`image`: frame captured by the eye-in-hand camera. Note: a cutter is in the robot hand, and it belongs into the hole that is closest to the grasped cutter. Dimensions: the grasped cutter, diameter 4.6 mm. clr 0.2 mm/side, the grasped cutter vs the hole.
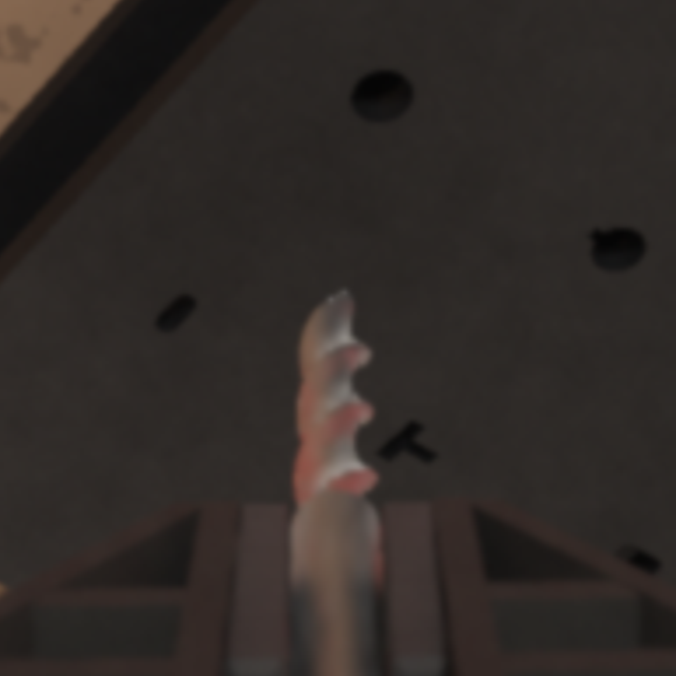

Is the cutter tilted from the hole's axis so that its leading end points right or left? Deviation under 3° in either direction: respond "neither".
neither
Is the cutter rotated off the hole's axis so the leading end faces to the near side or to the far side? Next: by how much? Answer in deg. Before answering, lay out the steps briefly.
If it were straight, the cutter would be seen about 39° from end-on
It's seen about 17° from end-on
Its rear end leans 39 - 17 = 22° to the near side, so its leading end points to the far side
So: Far side, 22°
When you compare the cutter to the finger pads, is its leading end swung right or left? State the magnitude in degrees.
0°
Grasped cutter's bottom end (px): [334, 323]
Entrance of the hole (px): [382, 96]
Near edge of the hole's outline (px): [376, 70]
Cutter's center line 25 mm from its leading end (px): [335, 447]
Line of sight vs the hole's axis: 34°
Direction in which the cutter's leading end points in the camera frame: [-0.03, -0.18, 0.98]
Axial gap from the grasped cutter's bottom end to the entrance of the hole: 25.6 mm
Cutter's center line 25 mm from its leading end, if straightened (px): [385, 584]
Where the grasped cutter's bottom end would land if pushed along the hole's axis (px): [294, 115]
